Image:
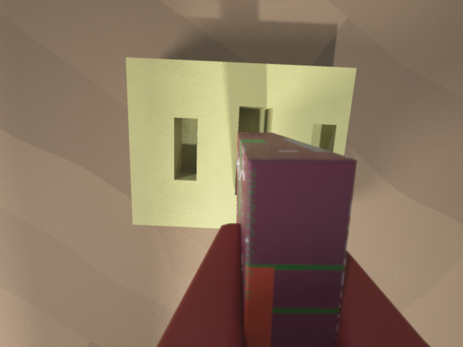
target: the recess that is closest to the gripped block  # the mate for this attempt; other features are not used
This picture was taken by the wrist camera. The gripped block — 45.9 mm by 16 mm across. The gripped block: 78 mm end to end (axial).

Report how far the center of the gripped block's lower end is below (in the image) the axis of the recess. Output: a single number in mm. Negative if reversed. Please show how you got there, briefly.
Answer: Leading end at (253, 181), recess at (253, 153)
Gap along the axis ≈ 16.3 mm
Pushed straight in, it lands at (250, 173)
Its miss has a component of 20.9 px toward the bottom of the picture
Scale that way ≈ 1.85 px/mm
Offset = 20.9 / 1.85 = 11.3 mm
So: +11.3
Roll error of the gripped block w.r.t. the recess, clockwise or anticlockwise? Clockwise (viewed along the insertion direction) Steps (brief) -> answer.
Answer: Across its leading end, its midline runs from (237, 181) to (269, 181)
Matched to the recess, that would run from (237, 180) to (269, 182)
So it's rolled about 2° anticlockwise
So: anticlockwise
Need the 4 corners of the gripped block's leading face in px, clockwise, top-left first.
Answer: (238, 133), (271, 133), (267, 225), (237, 225)
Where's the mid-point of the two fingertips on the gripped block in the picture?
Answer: (272, 227)
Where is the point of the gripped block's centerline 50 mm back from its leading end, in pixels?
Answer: (269, 226)
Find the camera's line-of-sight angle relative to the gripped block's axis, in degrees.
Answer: 15°
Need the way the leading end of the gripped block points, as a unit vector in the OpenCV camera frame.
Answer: [0.01, -0.21, 0.98]
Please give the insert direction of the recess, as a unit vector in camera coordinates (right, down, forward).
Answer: [0.01, -0.21, 0.98]
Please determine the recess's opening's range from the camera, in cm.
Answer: 13.1 cm
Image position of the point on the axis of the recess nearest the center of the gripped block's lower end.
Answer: (256, 157)
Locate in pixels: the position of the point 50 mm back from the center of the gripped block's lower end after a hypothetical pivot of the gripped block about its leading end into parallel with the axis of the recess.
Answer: (269, 226)
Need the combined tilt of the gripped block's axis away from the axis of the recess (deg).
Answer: 0°
